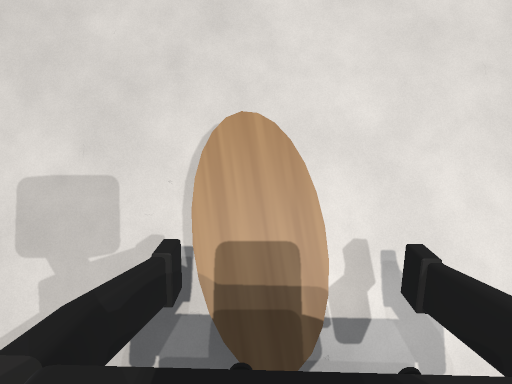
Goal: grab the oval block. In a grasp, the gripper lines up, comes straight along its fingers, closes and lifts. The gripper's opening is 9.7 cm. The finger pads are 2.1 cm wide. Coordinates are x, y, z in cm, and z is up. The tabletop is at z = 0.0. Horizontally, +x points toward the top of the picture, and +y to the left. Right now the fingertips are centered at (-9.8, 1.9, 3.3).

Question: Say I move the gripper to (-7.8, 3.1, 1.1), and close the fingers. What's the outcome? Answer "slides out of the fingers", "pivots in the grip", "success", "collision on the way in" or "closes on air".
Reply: success

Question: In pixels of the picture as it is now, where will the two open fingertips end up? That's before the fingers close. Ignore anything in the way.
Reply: (169, 226) and (359, 230)

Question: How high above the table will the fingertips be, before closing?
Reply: 1.1 cm
